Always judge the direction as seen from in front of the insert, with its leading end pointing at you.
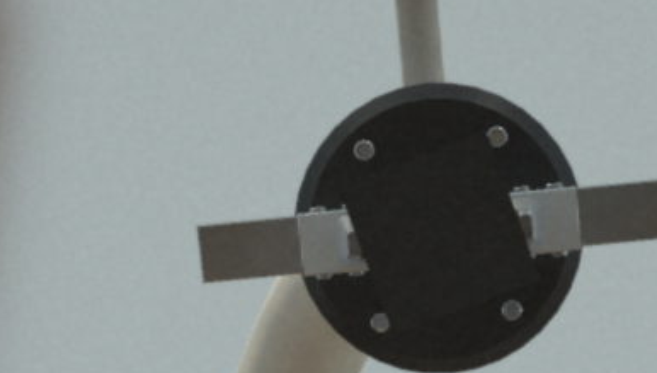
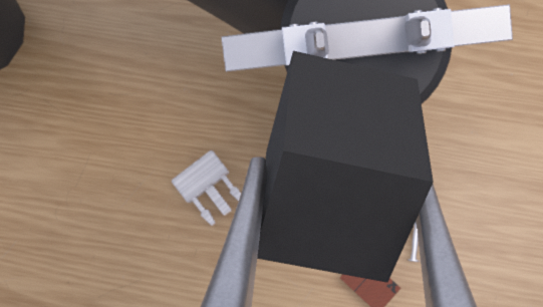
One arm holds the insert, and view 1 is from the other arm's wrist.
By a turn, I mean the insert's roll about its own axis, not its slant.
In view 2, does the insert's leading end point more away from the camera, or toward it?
away
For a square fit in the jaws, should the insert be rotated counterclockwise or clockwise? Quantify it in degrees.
clockwise, 15 degrees
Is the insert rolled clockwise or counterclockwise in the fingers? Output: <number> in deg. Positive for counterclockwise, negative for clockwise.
15
